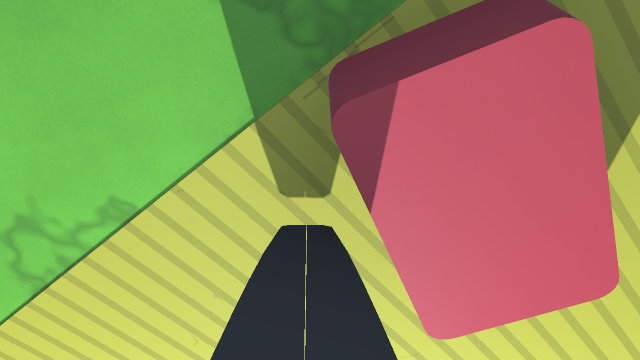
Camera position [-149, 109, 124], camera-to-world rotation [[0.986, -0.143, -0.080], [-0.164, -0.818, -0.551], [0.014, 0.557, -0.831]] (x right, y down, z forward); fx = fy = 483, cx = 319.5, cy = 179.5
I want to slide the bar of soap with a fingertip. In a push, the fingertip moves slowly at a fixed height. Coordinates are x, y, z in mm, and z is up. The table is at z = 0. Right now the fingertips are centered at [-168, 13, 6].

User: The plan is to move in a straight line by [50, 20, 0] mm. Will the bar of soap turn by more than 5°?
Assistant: Yes
